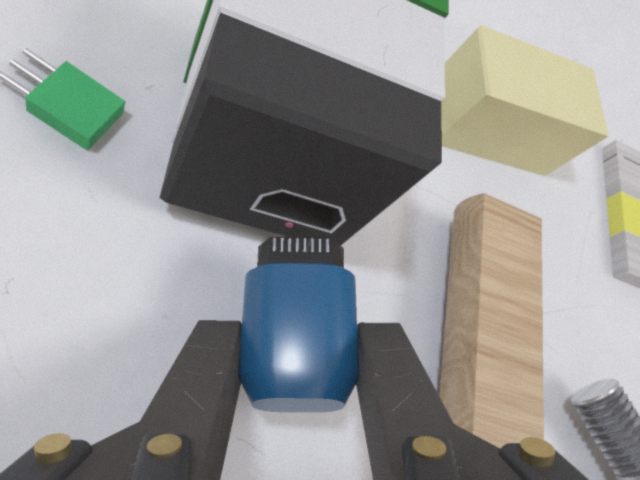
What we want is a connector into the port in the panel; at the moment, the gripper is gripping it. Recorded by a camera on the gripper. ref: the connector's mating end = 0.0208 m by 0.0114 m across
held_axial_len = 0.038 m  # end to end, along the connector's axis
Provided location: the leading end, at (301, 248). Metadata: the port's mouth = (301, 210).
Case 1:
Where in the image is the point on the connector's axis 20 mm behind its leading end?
(299, 325)
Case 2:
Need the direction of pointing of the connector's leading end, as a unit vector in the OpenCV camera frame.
[0.00, -0.87, 0.49]
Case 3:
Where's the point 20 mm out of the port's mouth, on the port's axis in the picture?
(292, 284)
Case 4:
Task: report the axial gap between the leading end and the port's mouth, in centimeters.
1.0
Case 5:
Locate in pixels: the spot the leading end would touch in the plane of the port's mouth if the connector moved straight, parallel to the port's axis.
(305, 212)
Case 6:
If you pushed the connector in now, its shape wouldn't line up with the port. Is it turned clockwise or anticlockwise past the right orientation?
It's turned anticlockwise past it.
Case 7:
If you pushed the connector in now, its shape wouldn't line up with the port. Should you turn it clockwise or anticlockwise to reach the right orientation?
Turn it clockwise.
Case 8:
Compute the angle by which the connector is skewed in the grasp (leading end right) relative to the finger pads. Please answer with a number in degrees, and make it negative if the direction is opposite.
0.0
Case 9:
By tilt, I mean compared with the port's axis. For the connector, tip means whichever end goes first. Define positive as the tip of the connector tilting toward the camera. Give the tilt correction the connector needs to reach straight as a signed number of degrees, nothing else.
3.8
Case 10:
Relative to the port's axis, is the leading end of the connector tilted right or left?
left
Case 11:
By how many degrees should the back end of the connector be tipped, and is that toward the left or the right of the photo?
5.2°, toward the left.
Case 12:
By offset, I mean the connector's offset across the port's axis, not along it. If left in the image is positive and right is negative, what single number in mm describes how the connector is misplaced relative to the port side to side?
-1 mm
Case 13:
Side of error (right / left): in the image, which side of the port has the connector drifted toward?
Right
